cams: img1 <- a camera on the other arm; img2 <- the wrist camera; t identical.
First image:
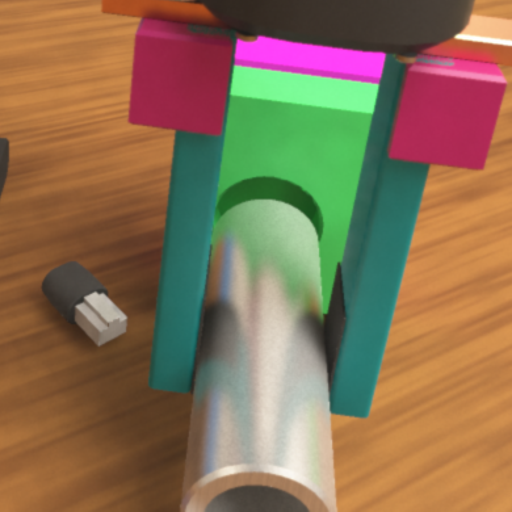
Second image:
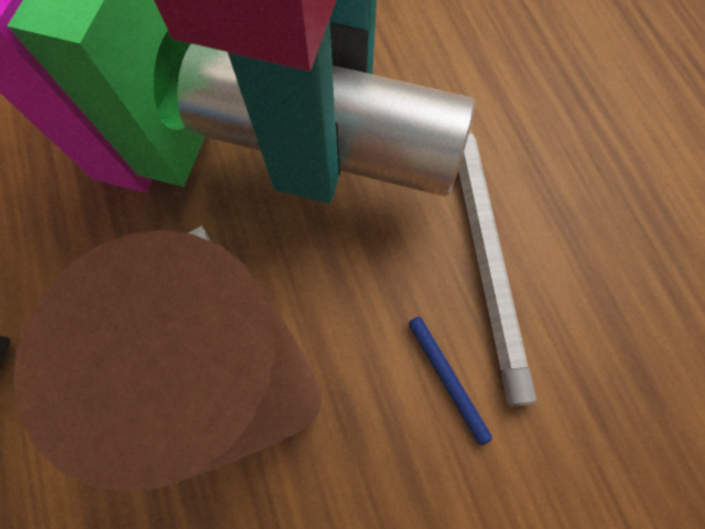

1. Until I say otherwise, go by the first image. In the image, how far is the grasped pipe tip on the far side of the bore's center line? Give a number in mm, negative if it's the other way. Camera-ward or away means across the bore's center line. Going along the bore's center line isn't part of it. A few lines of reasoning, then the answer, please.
The first image: leading end at (264,244), bore at (266,224)
The second image: leading end at (201,86), bore at (181,77)
Let g be the gap along the axis, d the offset away from the first image's camera, and s the offset to the right in the first image
s ≈ -0.4 mm
In the first image it looks 6.4 mm out along the axis: 0.59 g + 0.8 d = 6.4
In the second image it looks 7.2 mm out along the axis: 0.89 g + 0.41 d + 0.21 s = 7.2
Solving: g = 6.8 mm, d = 3.0 mm
Final answer: 3.0
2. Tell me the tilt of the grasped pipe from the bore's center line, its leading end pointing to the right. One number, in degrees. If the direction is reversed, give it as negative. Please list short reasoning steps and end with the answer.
Leading end at (264,244)
50 mm back along its center line: (262,355)
If it were straight, that would be at (262,355)
The difference has a component of 0.0 px to the right
At about 3.54 px/mm, that's 0.0 / 3.54 = 0.0 mm
Its tail end leans asin(0.0 / 50) = 0° that way
Final answer: 0
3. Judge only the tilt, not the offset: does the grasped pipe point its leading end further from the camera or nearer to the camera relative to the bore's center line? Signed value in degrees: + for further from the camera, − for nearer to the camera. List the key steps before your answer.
Leading end at (264,244)
50 mm back along its center line: (262,355)
If it were straight, that would be at (262,355)
The difference has a component of 0.0 px nearer to the camera
At about 2.73 px/mm, that's 0.0 / 2.73 = 0.0 mm
Its tail end leans asin(0.0 / 50) = 0° that way
Final answer: 0
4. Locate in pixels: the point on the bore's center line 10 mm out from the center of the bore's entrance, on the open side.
(265,243)
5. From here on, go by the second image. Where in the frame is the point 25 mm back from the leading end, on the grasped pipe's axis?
(263,101)
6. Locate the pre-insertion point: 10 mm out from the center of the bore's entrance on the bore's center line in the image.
(206,83)
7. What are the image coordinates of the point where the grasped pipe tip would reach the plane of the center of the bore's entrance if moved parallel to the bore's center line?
(184,82)
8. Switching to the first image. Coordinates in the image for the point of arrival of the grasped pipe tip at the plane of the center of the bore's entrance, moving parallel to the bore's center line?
(265,231)
